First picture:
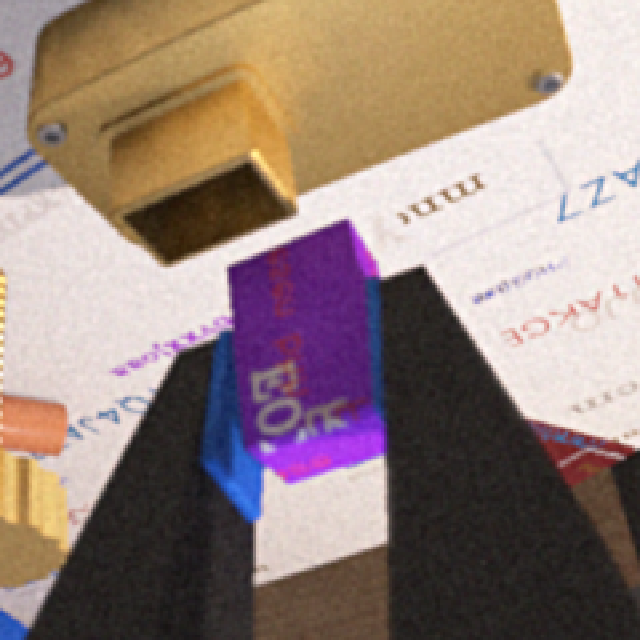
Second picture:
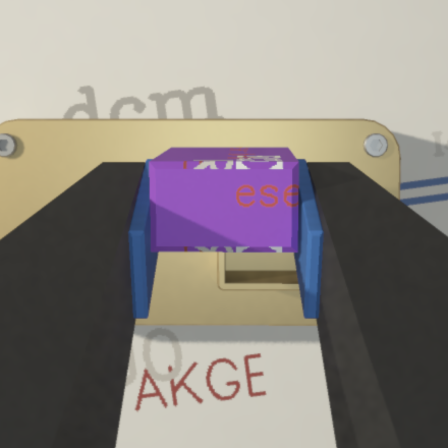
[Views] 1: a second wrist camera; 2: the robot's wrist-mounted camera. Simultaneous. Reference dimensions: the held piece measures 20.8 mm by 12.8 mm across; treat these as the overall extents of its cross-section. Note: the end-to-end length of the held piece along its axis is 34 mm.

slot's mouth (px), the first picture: (205, 215)
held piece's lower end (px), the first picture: (302, 260)
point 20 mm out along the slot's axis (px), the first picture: (216, 322)
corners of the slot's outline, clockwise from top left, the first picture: (119, 216), (249, 160), (290, 214), (167, 264)
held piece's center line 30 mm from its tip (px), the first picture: (331, 424)
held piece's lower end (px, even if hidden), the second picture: (229, 182)
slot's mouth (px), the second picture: (283, 246)
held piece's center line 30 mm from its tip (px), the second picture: (224, 204)
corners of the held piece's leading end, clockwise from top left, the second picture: (177, 152), (282, 152), (281, 212), (178, 211)
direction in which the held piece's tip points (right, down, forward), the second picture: [0.03, -0.15, 0.99]
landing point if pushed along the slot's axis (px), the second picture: (230, 180)
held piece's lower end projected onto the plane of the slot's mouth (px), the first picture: (297, 234)
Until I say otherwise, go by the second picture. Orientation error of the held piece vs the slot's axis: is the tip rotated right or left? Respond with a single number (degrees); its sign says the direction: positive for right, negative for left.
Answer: 0.9
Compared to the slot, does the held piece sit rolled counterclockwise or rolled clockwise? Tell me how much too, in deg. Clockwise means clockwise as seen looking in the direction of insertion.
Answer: 0.0°
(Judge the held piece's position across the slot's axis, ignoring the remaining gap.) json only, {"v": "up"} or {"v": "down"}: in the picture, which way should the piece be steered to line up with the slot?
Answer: {"v": "down"}
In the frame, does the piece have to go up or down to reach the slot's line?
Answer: It has to go down in the frame.
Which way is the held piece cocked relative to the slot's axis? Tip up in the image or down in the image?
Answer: up
